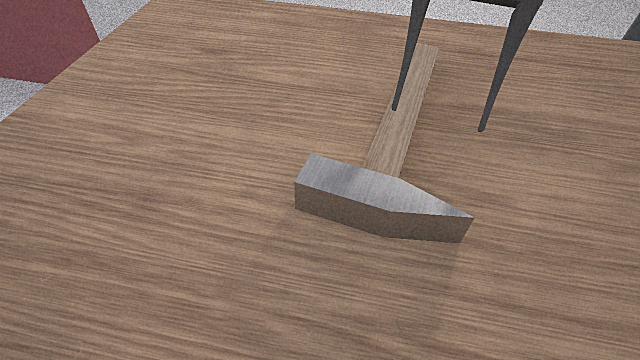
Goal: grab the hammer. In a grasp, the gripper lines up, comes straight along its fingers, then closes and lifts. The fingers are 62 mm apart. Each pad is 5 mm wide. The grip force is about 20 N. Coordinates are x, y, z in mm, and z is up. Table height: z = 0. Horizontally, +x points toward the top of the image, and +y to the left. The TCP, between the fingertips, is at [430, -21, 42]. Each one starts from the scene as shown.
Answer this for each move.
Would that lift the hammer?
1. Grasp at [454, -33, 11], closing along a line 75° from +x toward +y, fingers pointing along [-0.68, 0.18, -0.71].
No
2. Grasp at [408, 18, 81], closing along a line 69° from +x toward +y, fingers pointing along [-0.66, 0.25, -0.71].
No
